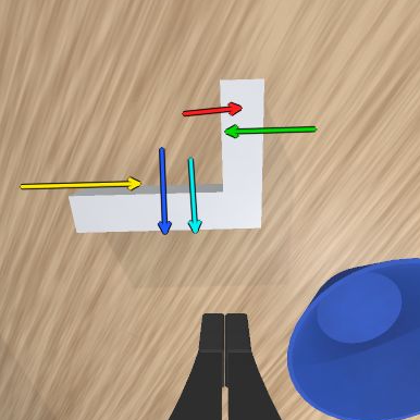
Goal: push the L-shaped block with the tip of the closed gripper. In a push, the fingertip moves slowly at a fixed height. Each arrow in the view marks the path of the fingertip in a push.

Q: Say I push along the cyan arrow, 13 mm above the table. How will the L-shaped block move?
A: It slides along with almost no turn.
